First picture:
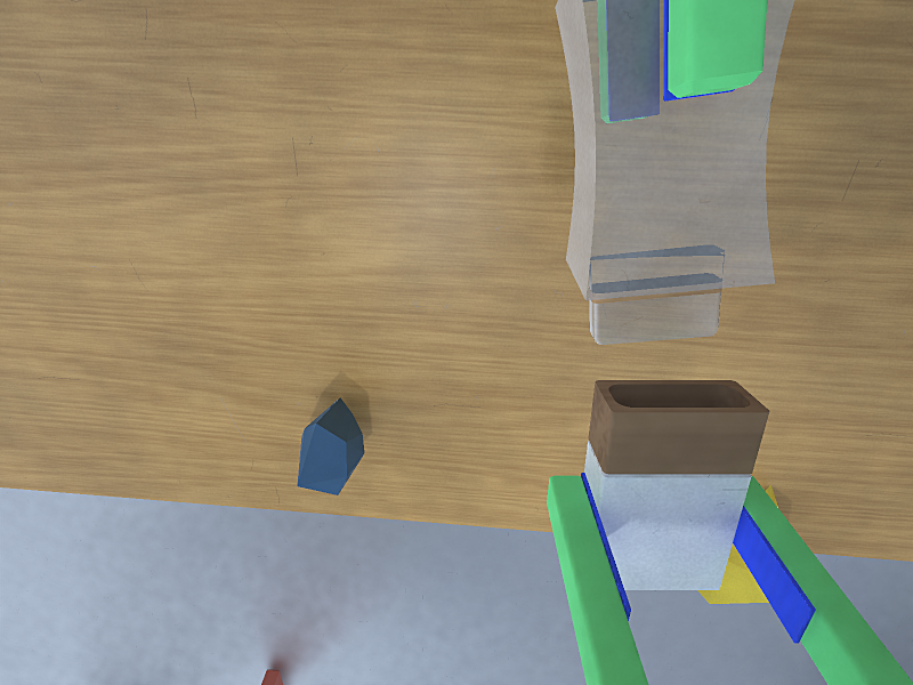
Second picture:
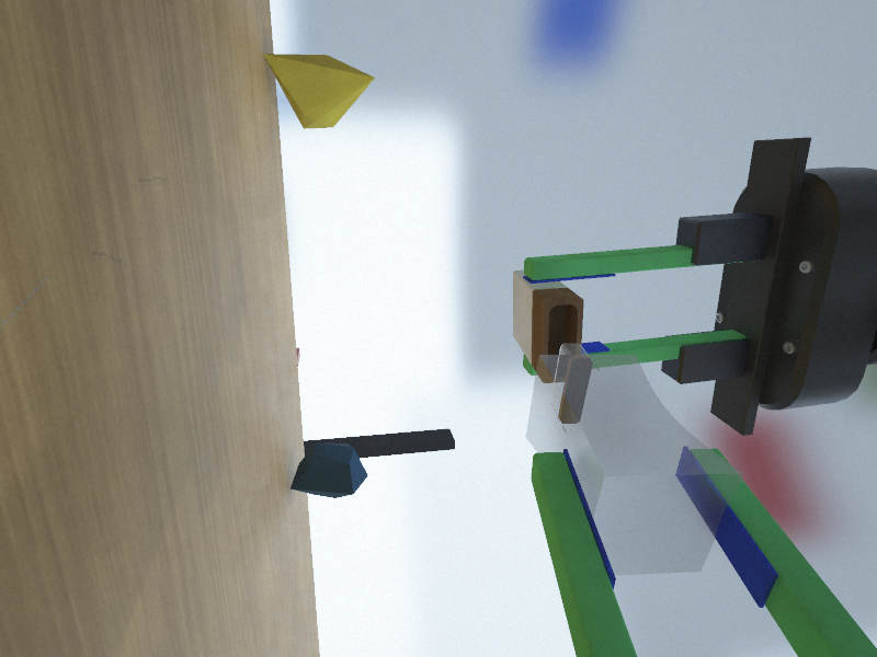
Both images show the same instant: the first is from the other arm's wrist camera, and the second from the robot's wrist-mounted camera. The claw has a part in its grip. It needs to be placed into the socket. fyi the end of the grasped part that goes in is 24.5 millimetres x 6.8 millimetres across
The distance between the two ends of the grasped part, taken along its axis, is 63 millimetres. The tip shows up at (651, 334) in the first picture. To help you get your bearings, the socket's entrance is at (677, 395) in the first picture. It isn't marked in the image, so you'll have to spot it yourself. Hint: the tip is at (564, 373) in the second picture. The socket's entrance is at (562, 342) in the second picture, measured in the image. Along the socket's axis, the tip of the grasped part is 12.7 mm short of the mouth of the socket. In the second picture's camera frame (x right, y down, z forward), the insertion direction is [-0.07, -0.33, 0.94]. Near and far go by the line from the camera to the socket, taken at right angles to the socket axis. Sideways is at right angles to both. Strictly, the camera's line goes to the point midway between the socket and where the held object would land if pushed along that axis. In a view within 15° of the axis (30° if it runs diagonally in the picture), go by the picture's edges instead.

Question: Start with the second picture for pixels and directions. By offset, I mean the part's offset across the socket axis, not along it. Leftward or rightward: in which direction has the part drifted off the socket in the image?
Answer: Leftward

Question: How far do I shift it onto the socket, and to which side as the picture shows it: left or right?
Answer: 2.7 mm to the right

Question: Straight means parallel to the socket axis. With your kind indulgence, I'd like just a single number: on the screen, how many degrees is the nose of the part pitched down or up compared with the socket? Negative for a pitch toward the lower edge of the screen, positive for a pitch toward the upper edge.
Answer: +7.2°

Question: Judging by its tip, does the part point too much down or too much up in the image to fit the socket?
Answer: up

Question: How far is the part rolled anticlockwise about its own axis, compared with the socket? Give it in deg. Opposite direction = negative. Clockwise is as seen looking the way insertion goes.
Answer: -5.1

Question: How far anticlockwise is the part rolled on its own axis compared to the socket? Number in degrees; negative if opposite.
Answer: -5.1

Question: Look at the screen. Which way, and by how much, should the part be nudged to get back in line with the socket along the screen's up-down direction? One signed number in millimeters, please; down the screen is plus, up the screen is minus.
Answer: -6.4 mm

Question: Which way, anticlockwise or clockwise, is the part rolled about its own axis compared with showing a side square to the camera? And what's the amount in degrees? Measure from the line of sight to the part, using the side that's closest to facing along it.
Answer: 34.5 degrees clockwise

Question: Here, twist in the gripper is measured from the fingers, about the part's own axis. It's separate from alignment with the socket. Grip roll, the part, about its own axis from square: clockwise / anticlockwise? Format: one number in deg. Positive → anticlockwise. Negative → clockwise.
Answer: -3.6
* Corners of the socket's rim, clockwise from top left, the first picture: (604, 384), (730, 384), (756, 407), (619, 407)
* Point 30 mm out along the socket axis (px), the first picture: (704, 255)
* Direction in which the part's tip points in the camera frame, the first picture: [0.13, 0.92, 0.38]
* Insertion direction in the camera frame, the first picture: [0.00, 0.92, 0.38]
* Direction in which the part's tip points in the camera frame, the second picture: [-0.08, -0.45, 0.89]
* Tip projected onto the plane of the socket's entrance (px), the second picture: (553, 358)
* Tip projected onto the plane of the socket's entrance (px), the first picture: (642, 388)
